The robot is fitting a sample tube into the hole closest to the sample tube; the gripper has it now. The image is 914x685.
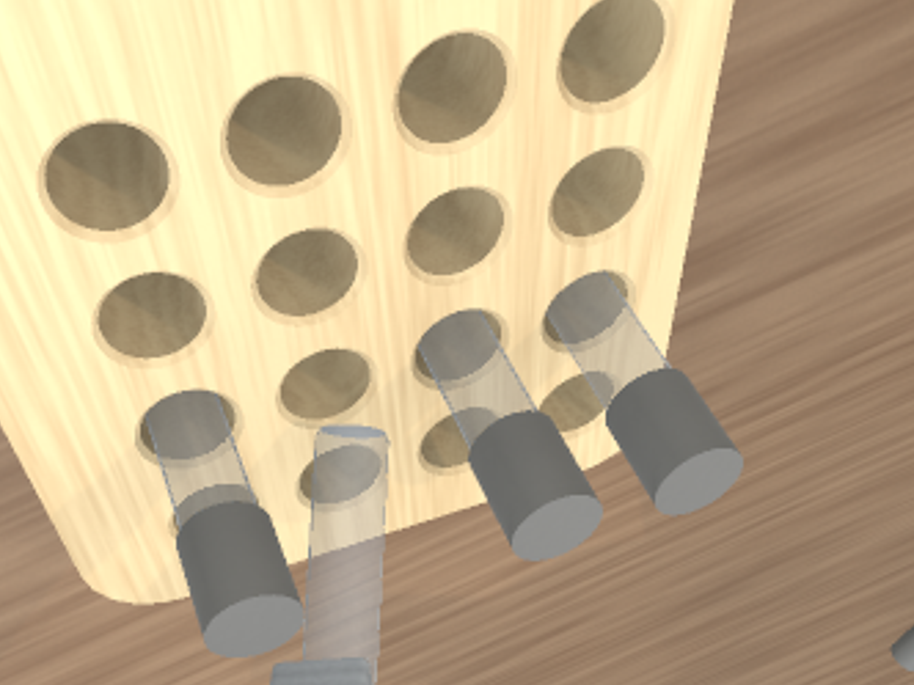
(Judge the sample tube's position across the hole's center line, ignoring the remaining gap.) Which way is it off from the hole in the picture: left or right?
Right
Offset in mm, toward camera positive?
-4.1 mm
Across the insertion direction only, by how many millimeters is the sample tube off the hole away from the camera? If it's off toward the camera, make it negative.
+4.1 mm
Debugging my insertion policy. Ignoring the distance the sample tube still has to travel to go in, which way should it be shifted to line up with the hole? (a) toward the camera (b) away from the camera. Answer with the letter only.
a
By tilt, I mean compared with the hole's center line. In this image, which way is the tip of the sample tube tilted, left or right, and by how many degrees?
Right, 26.5 degrees
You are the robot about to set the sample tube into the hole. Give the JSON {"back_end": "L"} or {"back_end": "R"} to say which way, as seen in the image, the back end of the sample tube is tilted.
{"back_end": "L"}
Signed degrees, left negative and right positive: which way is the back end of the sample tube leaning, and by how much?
-26.5°
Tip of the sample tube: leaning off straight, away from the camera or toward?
Toward
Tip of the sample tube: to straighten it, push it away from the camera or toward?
Away
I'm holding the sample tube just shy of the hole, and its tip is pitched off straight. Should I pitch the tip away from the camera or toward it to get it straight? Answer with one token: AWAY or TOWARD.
AWAY
